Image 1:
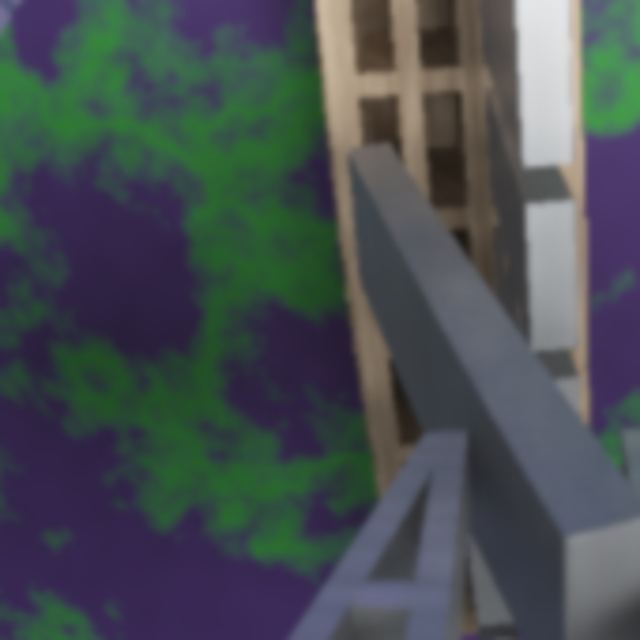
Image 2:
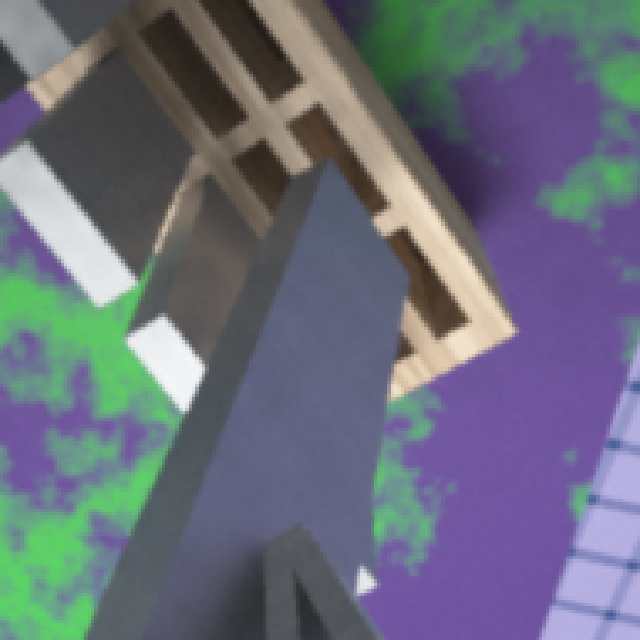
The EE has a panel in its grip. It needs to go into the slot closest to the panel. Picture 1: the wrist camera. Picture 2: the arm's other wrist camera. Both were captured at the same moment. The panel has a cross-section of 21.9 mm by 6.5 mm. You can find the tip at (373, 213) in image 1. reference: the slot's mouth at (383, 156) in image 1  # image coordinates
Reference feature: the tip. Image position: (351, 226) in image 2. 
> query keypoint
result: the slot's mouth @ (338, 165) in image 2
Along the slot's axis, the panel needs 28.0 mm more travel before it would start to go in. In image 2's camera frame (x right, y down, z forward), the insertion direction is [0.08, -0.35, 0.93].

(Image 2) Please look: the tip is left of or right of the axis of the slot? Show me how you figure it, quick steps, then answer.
Tip at (351, 226), slot at (338, 165)
Gap along the axis ≈ 28.0 mm
Pushed straight in, it lands at (346, 166)
Its miss has a component of 7.8 px right
Scale that way ≈ 5.84 px/mm
Offset = 7.8 / 5.84 = 1.3 mm
=> Right

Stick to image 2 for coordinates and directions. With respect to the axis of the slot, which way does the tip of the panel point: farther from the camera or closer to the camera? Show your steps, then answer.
Tip at (351, 226)
50 mm back along its center line: (281, 462)
If it were straight, that would be at (368, 418)
The difference has a component of 46.8 px farther from the camera
At about 8.72 px/mm, that's 46.8 / 8.72 = 5.4 mm
Its rear end leans asin(5.4 / 50) = 6° that way, so its tip points closer to the camera
=> Closer

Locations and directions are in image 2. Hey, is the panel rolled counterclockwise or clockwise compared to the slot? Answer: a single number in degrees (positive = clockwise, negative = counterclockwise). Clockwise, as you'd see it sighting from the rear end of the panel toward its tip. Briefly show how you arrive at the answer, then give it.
Across its tip, its midline runs from (310, 165) to (390, 284)
Matched to the slot, that would run from (309, 166) to (392, 283)
So it's rolled about 1° clockwise
=> 1

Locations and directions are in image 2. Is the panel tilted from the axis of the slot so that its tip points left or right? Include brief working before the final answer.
Tip at (351, 226)
50 mm back along its center line: (281, 462)
If it were straight, that would be at (368, 418)
The difference has a component of 90.7 px left
At about 10.24 px/mm, that's 90.7 / 10.24 = 8.9 mm
Its rear end leans asin(8.9 / 50) = 10° that way, so its tip points right
=> Right
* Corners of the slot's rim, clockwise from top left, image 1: (357, 97), (398, 94), (408, 212), (369, 215)
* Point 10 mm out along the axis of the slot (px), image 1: (382, 175)
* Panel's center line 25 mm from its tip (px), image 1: (409, 282)
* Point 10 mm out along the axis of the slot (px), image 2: (339, 184)
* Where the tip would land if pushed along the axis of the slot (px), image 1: (376, 152)
